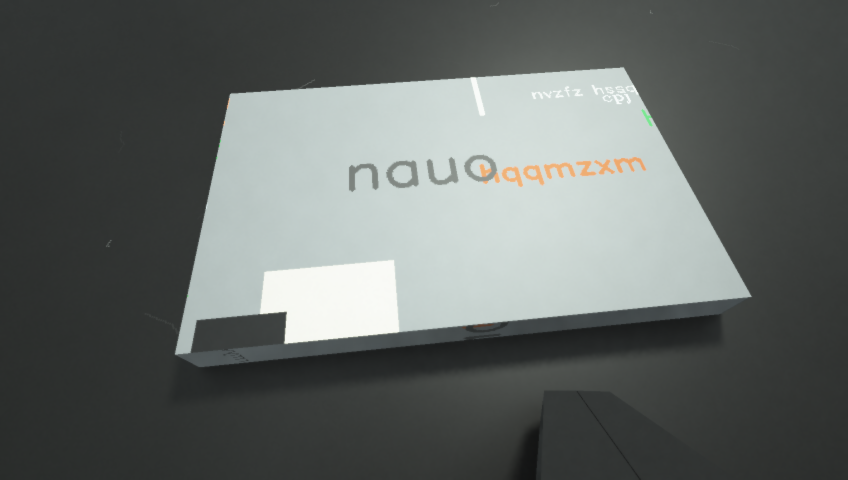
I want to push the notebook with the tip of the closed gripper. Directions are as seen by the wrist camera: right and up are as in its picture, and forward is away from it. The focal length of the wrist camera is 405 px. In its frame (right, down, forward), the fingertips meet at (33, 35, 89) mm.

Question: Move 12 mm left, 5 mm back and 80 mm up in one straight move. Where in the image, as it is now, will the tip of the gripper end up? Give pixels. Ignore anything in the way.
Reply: (522, 23)

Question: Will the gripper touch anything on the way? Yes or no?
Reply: No
